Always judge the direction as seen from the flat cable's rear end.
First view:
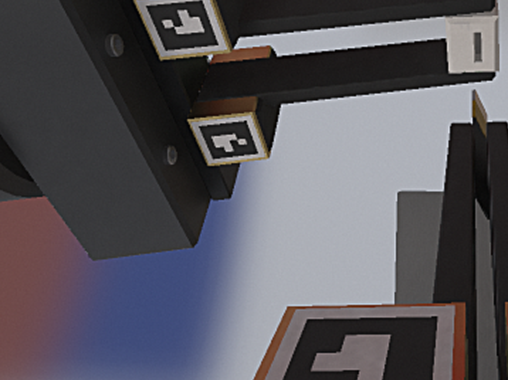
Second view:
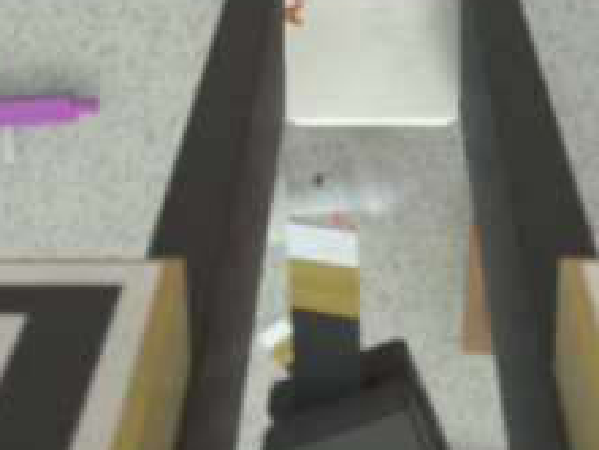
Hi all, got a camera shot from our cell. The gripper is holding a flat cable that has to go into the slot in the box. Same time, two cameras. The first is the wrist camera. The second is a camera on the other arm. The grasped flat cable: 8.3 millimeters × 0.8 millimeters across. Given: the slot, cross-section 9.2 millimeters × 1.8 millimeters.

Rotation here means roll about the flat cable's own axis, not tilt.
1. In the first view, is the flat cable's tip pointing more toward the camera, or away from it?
away
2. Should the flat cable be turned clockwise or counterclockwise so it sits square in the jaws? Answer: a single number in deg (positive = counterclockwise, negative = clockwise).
-18.8
